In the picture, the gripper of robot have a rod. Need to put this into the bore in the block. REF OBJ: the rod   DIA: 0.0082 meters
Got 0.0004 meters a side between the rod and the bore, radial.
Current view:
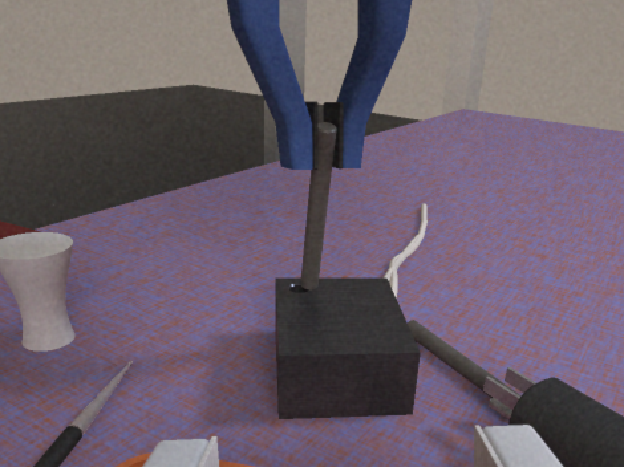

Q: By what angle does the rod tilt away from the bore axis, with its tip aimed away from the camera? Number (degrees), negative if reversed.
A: +15
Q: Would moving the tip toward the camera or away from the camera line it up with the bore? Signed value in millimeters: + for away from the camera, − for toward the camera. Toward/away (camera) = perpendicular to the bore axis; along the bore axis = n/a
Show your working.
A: Tip at (309, 285), bore at (299, 288)
Gap along the axis ≈ 2.8 mm
Pushed straight in, it lands at (309, 290)
Its miss has a component of 2.2 px toward the camera
Scale that way ≈ 0.93 px/mm
Offset = 2.2 / 0.93 = 2.4 mm
Answer: +2.4
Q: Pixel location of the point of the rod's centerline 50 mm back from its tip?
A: (319, 191)
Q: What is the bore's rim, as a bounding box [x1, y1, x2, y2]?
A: [289, 283, 308, 292]
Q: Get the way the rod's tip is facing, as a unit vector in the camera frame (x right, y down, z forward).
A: [-0.13, 0.75, 0.65]
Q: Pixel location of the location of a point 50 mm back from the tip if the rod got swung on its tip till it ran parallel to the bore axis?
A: (312, 178)
